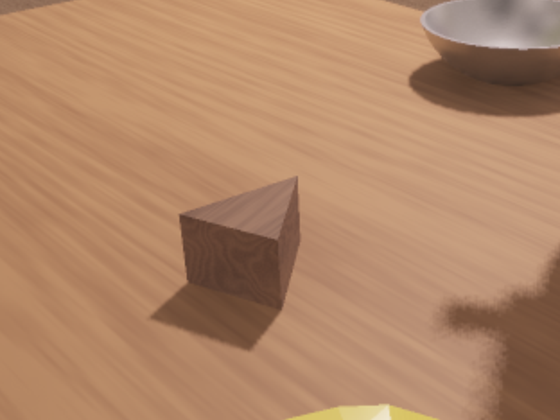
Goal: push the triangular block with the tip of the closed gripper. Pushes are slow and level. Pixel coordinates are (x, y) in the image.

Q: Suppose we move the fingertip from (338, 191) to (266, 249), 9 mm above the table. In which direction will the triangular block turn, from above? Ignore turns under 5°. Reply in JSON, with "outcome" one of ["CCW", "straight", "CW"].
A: {"outcome": "straight"}

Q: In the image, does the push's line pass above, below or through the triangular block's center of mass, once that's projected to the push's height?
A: Through it

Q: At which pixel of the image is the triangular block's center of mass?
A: (254, 243)
